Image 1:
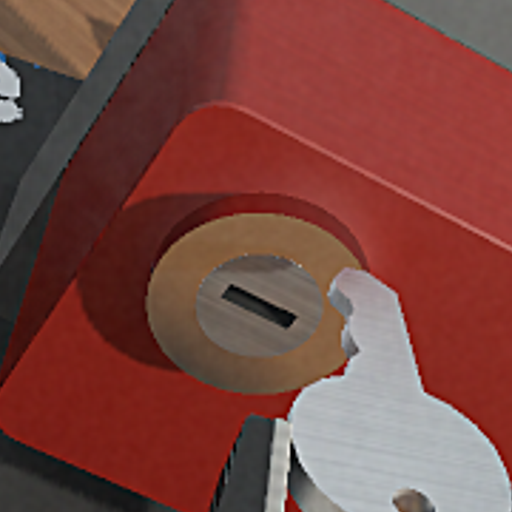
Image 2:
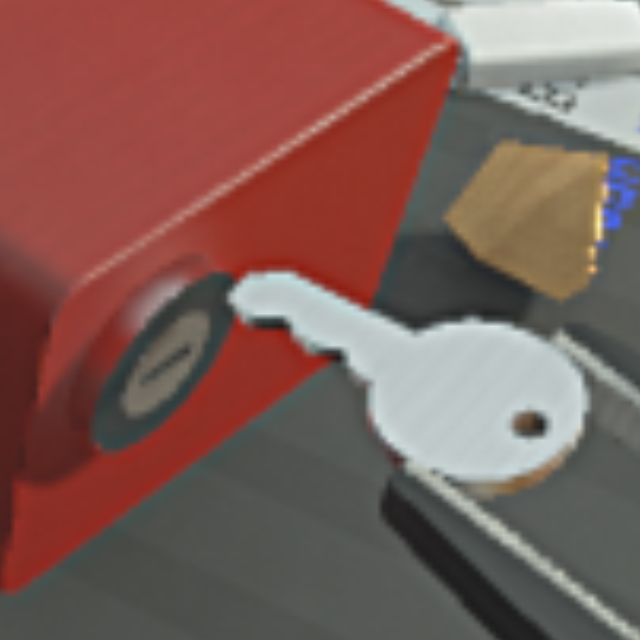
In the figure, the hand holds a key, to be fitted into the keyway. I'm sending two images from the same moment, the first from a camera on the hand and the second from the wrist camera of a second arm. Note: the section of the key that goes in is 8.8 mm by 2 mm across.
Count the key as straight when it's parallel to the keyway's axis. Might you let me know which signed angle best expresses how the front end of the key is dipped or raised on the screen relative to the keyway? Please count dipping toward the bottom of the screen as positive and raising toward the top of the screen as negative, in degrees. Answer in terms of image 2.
+7.2°
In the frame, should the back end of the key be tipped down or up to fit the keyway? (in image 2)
down
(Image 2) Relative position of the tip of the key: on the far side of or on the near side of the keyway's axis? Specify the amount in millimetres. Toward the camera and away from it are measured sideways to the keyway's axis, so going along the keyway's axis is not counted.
4.7 mm to the near side
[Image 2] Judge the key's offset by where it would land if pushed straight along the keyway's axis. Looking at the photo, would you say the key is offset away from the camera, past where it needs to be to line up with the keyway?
No
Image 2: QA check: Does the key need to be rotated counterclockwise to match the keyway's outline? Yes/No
No
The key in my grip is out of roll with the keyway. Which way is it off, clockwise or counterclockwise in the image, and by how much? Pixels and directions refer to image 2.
Counterclockwise, by 12.0°.
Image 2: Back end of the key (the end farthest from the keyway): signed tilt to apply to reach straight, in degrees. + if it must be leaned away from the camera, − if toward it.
3.1°
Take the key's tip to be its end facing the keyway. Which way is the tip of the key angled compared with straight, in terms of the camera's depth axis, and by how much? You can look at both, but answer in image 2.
Away from the camera, 3.1°
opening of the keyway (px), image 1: (259, 306)
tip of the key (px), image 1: (352, 277)
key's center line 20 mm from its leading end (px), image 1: (378, 391)
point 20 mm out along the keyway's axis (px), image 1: (249, 433)
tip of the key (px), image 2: (239, 290)
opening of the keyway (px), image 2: (166, 364)
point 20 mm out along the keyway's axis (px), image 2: (296, 458)
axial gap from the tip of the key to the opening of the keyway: 3.7 mm
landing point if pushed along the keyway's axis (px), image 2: (215, 273)
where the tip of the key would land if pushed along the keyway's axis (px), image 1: (352, 256)
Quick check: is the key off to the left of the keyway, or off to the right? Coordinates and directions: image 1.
It's off to the right.
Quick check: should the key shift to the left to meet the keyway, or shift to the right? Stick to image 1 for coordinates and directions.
It should shift to the left.
